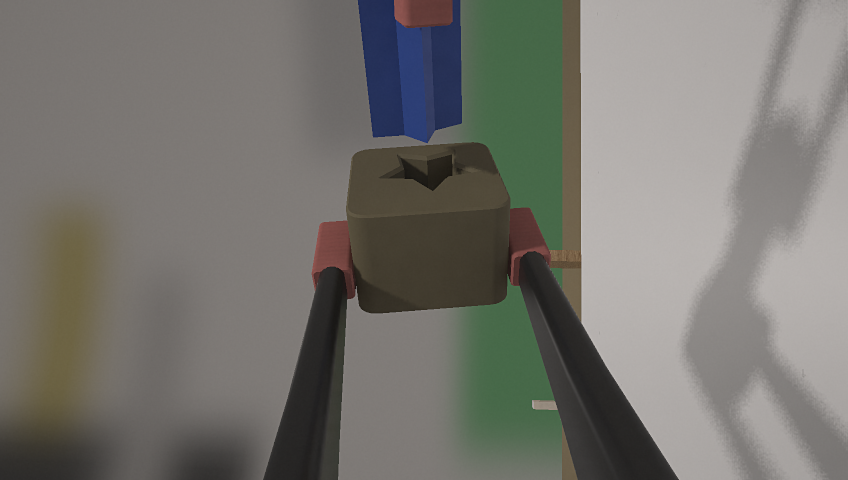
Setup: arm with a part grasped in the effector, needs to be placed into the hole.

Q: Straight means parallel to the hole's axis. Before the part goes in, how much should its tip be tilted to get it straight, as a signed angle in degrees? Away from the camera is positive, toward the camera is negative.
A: -2.6°
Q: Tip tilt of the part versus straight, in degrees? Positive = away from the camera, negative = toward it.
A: +2.6°
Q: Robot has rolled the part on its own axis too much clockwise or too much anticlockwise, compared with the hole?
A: anticlockwise
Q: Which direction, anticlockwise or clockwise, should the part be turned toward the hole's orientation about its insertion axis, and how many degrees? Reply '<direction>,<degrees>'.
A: clockwise,11.6
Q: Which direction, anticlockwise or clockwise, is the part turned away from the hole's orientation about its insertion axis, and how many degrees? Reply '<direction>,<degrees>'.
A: anticlockwise,11.6
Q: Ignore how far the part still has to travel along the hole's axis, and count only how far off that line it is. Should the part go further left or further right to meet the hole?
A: right
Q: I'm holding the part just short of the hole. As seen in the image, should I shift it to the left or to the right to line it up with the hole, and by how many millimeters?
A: To the right, 3.0 mm
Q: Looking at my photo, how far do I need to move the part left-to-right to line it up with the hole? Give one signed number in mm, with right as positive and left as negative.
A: +3.0 mm
